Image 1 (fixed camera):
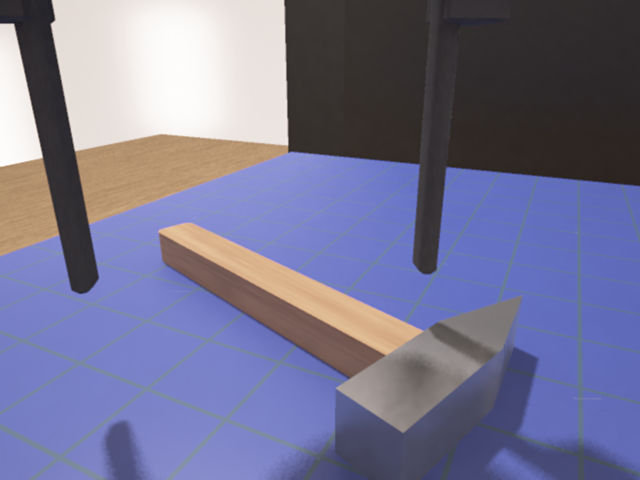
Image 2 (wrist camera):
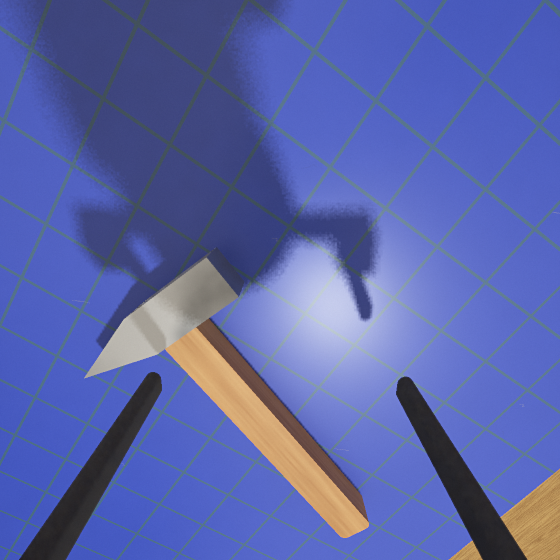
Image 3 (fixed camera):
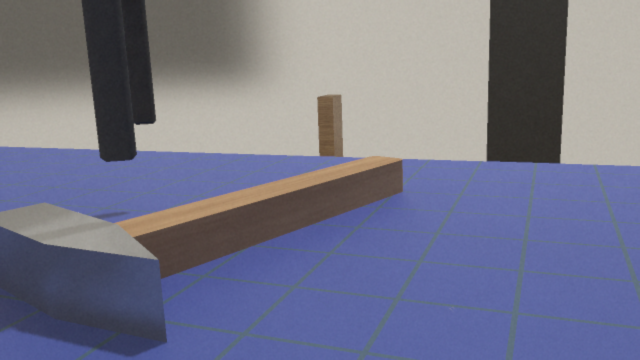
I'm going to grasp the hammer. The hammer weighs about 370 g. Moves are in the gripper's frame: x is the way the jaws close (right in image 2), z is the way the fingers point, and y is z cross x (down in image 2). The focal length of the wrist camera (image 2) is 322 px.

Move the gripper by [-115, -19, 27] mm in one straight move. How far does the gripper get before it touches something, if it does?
About 96 mm

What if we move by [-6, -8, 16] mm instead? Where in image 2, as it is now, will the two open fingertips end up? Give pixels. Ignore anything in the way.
[160, 347] and [374, 351]

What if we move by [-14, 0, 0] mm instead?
[131, 381] and [364, 385]

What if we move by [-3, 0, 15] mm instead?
[166, 363] and [378, 367]

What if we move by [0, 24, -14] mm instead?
[156, 449] and [399, 453]
